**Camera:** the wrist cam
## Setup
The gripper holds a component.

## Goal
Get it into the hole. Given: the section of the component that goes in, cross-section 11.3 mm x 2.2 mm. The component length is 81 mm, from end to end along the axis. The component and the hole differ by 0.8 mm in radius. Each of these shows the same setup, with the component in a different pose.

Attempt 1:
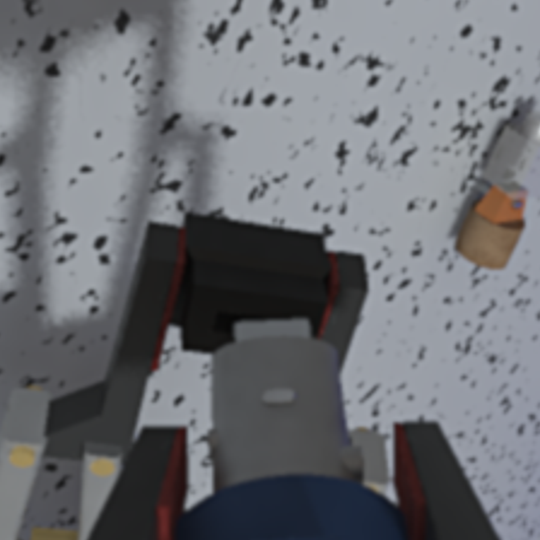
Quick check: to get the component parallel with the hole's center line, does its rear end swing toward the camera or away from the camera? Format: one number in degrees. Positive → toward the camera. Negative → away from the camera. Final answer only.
11
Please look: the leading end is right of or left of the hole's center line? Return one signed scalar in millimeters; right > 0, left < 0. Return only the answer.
3
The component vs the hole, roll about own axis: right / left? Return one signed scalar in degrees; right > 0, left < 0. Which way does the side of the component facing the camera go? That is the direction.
-14
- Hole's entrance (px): (254, 327)

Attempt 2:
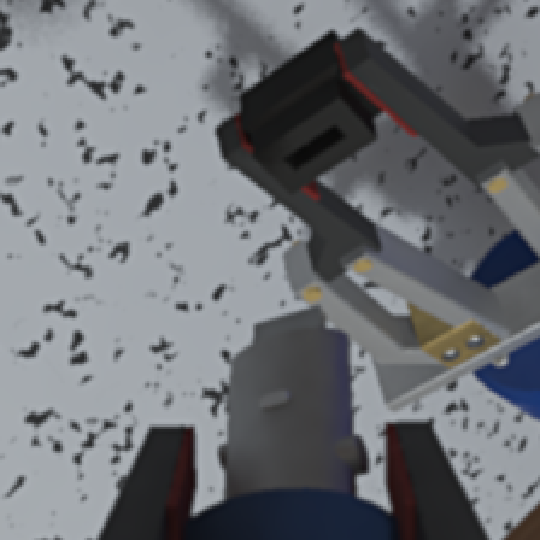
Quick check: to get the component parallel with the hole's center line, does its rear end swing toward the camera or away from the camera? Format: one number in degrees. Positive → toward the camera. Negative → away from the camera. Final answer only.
2
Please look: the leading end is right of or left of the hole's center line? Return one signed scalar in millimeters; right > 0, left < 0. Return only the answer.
-7
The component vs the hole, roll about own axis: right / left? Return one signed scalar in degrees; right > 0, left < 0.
15
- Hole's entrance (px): (314, 148)

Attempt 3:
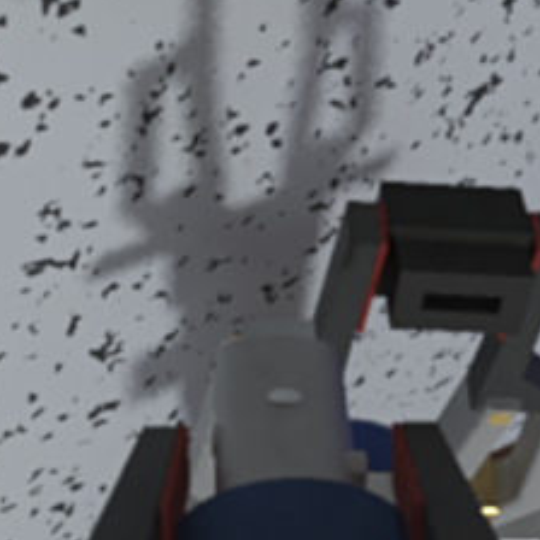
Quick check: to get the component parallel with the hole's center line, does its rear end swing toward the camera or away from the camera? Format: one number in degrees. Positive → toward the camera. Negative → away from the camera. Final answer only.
1
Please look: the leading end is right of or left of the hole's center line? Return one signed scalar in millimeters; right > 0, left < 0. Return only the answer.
-29
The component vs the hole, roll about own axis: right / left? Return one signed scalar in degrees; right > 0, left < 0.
-1
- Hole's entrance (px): (461, 304)

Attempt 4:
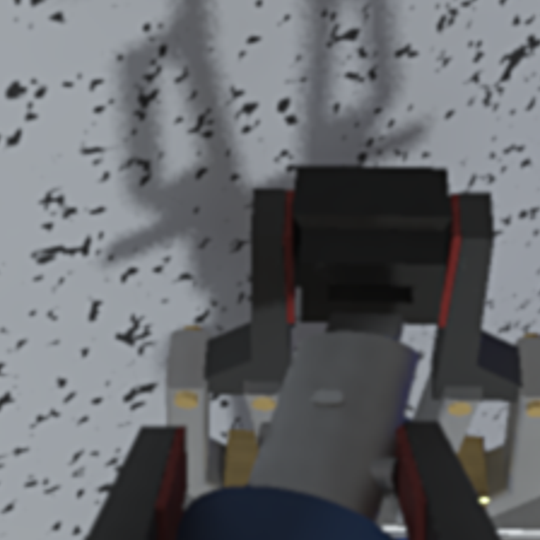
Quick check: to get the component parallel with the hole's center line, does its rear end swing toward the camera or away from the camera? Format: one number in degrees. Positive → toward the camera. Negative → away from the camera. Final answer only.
3
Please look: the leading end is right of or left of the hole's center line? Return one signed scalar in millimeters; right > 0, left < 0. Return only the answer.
-1
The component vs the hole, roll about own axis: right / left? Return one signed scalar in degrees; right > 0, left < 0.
-13
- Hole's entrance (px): (371, 294)

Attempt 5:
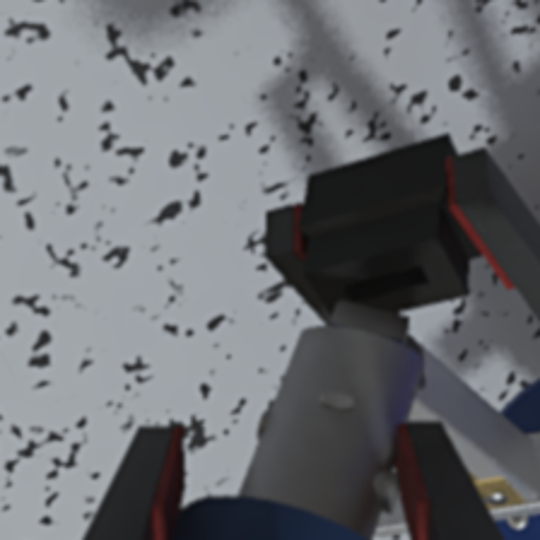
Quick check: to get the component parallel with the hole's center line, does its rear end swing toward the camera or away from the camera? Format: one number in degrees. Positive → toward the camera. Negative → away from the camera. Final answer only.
6
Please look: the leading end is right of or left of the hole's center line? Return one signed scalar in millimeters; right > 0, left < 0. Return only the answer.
-1
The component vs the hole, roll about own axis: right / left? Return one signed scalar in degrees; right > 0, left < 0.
26
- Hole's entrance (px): (385, 285)

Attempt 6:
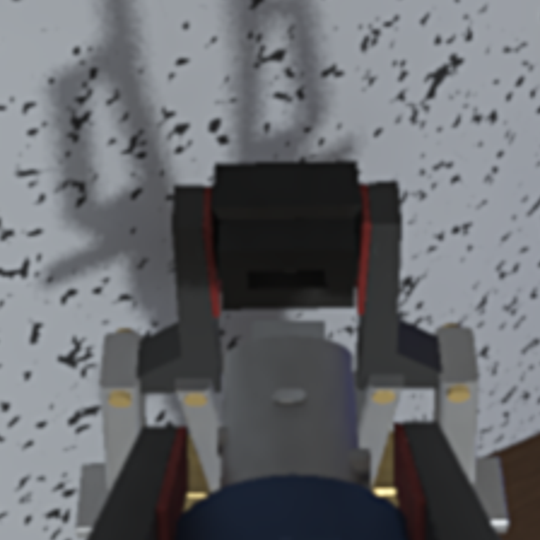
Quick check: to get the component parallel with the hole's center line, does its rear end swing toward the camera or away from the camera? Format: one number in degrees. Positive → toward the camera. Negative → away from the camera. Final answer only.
0
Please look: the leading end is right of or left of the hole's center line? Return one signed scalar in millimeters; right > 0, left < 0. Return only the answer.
0
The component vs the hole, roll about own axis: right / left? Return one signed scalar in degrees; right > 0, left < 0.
0
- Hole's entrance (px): (287, 280)
